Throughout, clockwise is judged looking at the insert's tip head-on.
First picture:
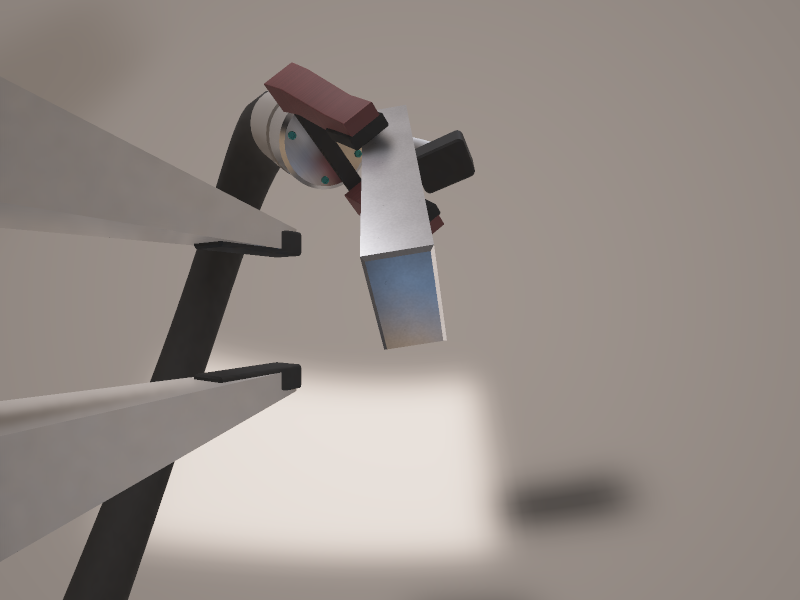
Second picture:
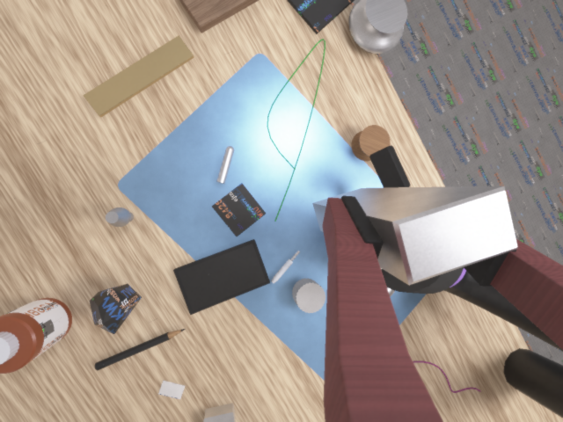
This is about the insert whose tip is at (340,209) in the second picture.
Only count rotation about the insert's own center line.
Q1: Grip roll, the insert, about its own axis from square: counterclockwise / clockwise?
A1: Clockwise
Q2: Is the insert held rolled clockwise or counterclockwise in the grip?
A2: Clockwise
